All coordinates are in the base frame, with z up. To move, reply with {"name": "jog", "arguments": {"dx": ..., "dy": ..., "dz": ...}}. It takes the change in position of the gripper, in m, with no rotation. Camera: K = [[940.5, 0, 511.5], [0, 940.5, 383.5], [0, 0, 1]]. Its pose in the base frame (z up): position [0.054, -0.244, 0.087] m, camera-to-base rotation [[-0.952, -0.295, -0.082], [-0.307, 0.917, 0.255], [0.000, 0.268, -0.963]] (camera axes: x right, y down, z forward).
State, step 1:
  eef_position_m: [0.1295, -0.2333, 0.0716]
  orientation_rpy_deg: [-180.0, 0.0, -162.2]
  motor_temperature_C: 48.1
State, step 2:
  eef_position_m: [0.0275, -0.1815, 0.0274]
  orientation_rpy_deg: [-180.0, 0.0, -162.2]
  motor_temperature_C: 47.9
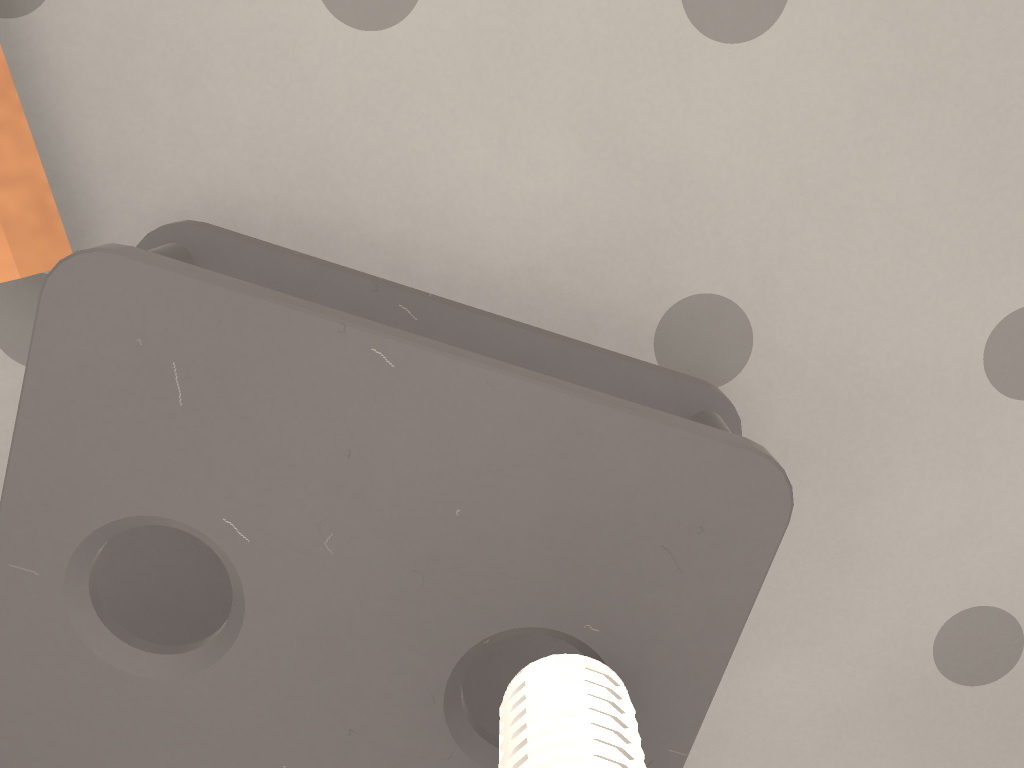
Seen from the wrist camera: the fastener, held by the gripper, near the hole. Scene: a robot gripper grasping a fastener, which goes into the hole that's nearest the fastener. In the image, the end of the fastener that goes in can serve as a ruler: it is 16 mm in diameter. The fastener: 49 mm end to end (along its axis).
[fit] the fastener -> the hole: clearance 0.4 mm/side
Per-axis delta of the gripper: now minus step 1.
[-0.1020, 0.0518, -0.0442]

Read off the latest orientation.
[-180.0, 0.0, -162.2]

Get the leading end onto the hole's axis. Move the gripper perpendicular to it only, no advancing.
{"name": "jog", "arguments": {"dx": 0.0041, "dy": 0.0009, "dz": 0.0000}}
